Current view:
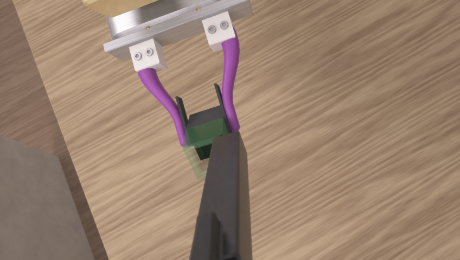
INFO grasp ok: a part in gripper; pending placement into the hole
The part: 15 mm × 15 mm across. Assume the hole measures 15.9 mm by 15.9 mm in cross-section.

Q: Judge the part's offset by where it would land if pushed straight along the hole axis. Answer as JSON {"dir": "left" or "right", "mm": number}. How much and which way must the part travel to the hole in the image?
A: {"dir": "left", "mm": 11.1}

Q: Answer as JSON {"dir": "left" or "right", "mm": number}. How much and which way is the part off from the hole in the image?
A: {"dir": "right", "mm": 11.1}

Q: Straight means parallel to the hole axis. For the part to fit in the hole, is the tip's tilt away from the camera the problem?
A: Yes

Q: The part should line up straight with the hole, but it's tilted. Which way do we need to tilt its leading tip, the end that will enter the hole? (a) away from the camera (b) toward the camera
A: b

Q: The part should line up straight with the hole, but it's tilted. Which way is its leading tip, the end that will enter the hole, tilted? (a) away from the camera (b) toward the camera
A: a

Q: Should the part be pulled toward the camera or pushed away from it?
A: pushed

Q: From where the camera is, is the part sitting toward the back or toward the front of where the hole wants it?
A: front

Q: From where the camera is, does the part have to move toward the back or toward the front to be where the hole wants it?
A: back

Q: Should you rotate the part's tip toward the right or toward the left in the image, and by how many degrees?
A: Toward the left, 2.5°

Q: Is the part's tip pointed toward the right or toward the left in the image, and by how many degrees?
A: Toward the right, 2.5°

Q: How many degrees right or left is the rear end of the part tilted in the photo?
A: 2.5° left.
